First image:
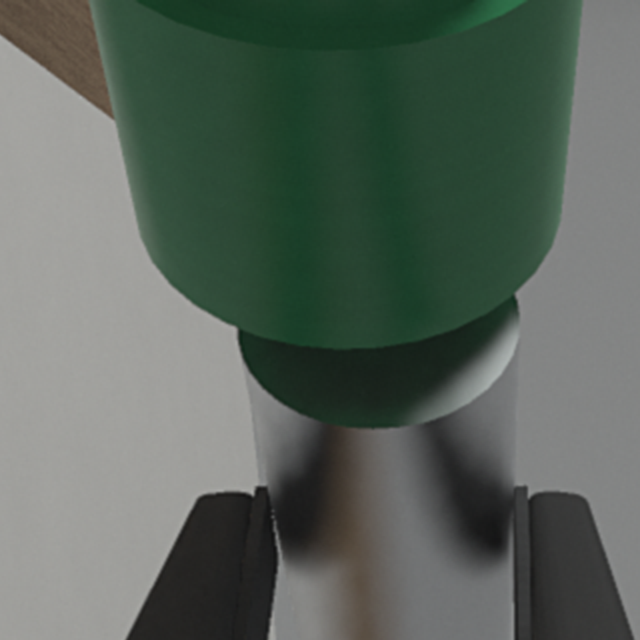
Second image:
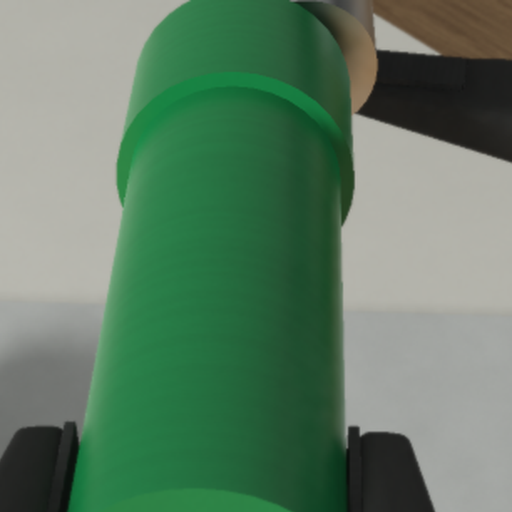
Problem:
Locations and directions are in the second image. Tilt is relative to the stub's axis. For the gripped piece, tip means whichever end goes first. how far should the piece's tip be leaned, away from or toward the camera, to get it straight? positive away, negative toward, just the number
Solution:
-1.9°
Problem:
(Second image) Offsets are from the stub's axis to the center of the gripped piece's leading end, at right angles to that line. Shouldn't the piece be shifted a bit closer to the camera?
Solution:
Yes
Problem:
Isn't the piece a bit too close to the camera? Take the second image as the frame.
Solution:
No
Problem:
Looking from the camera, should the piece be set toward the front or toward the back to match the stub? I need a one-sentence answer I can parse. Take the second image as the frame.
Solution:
It should be set toward the front.
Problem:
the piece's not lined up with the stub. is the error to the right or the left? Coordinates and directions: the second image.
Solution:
to the left
